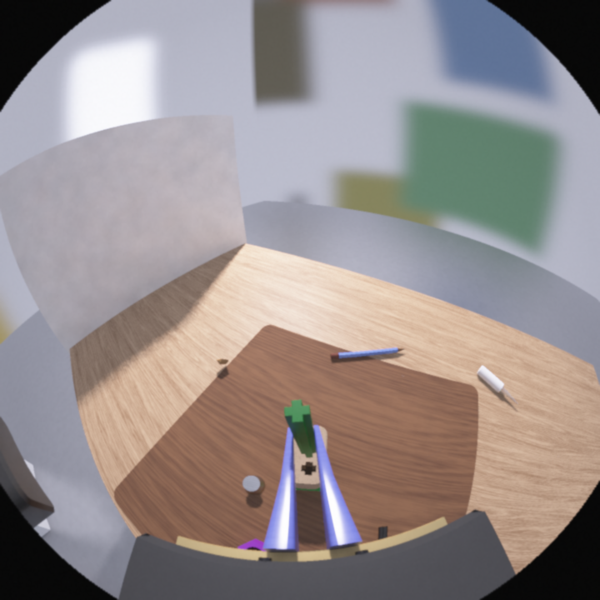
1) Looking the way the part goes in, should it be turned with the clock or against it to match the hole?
With it
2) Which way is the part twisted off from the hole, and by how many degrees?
Counterclockwise, 9°
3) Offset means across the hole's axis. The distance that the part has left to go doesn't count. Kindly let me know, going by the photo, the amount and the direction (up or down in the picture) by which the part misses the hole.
Up, 7.7 mm
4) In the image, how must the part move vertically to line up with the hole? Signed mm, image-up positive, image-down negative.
-7.7 mm
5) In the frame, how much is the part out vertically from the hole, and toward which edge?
7.7 mm, toward the top edge
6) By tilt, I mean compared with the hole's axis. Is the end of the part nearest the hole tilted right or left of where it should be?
right
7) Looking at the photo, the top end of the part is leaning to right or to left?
left
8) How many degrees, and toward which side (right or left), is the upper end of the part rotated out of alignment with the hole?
4° to the left
